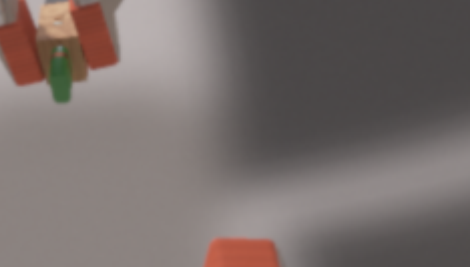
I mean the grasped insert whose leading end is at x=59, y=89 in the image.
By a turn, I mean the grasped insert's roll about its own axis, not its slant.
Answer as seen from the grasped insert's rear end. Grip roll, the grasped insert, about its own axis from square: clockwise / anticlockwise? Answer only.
anticlockwise

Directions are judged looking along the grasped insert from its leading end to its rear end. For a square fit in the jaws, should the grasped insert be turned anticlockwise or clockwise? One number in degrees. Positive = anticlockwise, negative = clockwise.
6
